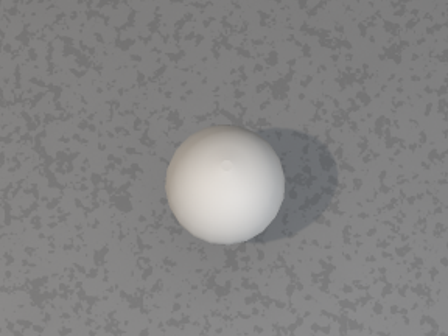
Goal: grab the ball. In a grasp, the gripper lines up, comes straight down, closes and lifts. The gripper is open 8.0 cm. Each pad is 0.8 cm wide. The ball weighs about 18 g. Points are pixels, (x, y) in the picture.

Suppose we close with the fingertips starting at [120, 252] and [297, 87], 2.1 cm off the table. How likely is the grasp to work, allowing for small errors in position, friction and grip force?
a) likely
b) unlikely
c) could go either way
a
